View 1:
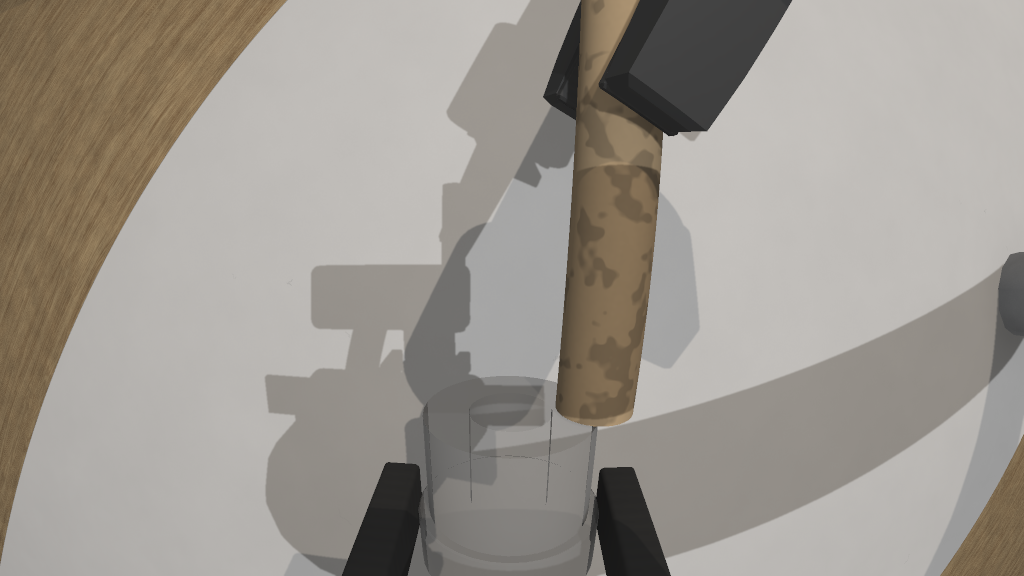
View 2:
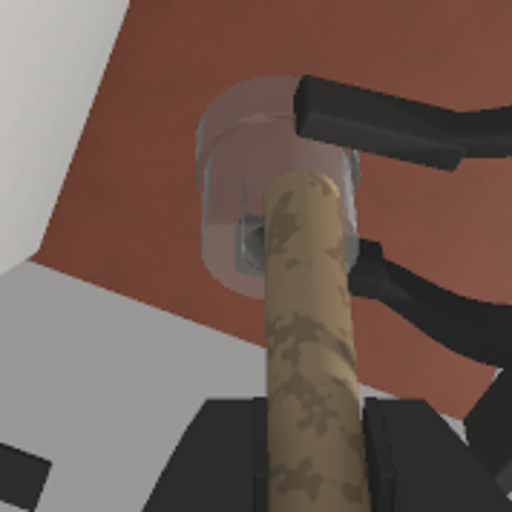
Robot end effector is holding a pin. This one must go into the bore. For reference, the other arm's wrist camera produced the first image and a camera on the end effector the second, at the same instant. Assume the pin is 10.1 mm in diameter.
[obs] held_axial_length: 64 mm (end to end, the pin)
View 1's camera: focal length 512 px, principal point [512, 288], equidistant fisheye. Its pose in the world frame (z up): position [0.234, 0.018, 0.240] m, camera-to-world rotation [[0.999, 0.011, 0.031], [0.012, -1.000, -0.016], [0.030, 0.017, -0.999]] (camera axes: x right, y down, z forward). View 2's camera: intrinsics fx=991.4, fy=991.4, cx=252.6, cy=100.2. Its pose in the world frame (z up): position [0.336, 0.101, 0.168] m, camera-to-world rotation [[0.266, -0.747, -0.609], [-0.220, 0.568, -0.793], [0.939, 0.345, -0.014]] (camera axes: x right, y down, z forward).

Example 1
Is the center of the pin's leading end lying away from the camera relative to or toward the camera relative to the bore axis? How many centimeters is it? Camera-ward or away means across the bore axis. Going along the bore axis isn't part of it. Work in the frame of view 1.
Away, 0.1 cm

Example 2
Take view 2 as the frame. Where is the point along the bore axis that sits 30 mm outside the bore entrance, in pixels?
[284, 440]

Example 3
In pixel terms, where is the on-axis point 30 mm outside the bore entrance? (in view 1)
[515, 167]

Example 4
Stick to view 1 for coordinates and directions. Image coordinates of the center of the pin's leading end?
[594, 407]

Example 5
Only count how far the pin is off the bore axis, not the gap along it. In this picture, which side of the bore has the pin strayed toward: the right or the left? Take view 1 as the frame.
It has strayed toward the right.

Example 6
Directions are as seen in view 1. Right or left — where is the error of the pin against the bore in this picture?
Right

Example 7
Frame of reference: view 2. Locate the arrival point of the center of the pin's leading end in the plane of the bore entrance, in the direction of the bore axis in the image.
[301, 196]

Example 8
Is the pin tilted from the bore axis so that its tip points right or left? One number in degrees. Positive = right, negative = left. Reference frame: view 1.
-2

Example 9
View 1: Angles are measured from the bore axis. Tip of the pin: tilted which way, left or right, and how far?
2° to the left

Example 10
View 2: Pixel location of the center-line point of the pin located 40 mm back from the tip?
[316, 466]

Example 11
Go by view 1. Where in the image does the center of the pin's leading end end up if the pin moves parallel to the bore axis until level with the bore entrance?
[594, 409]

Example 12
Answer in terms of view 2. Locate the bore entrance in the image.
[279, 249]

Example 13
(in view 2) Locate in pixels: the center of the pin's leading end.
[301, 198]

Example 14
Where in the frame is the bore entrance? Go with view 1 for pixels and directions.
[510, 411]

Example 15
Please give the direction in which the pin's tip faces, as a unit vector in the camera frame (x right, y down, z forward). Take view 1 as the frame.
[-0.05, 0.97, 0.23]

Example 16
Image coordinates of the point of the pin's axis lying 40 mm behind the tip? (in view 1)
[621, 83]

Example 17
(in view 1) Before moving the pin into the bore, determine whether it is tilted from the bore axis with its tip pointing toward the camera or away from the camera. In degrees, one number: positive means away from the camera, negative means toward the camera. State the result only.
-1

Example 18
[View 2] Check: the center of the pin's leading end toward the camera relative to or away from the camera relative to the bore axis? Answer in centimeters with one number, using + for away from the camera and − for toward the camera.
-1.0

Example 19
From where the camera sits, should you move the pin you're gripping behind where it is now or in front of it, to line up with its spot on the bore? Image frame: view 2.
Behind

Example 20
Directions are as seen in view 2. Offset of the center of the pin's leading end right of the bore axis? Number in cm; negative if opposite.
0.3

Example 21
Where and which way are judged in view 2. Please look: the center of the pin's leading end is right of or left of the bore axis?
Right
